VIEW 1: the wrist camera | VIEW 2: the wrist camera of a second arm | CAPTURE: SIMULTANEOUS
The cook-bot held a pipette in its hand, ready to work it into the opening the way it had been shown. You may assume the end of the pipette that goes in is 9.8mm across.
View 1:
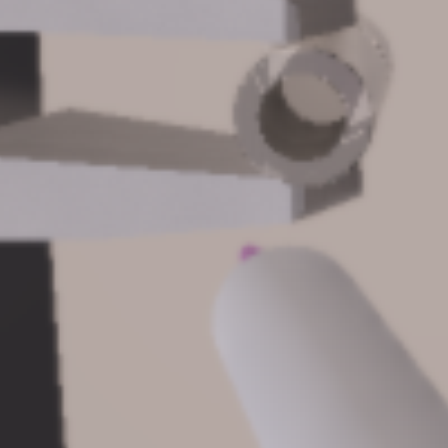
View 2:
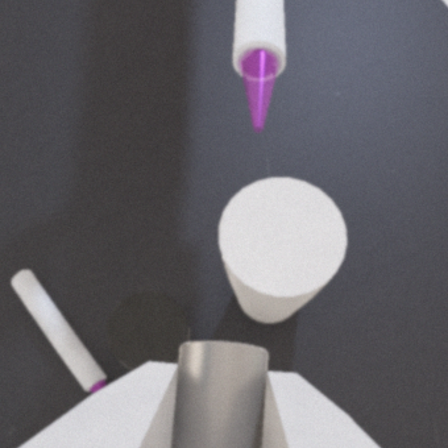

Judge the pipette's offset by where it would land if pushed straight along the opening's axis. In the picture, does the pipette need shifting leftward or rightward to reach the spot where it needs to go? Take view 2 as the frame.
It needs shifting leftward.
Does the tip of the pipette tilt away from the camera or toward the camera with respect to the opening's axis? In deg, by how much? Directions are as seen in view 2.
Toward, 15 deg
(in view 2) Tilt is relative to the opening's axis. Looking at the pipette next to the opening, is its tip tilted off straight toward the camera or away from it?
Its tip is tilted off toward the camera.
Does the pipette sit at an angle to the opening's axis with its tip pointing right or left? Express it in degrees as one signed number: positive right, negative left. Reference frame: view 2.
1
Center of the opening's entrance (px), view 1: (303, 117)
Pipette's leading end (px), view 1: (249, 254)
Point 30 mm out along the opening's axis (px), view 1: (274, 170)
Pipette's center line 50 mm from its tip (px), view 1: (335, 400)
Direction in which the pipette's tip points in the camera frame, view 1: [-0.22, -0.15, 0.96]
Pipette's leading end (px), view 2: (258, 129)
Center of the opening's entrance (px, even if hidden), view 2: (224, 349)
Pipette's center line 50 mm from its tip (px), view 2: (259, 10)
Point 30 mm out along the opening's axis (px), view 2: (235, 212)
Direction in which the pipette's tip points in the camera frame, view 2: [-0.06, 0.81, -0.58]
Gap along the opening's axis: 50.9 mm
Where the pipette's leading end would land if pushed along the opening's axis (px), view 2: (243, 350)
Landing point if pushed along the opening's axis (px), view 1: (302, 148)
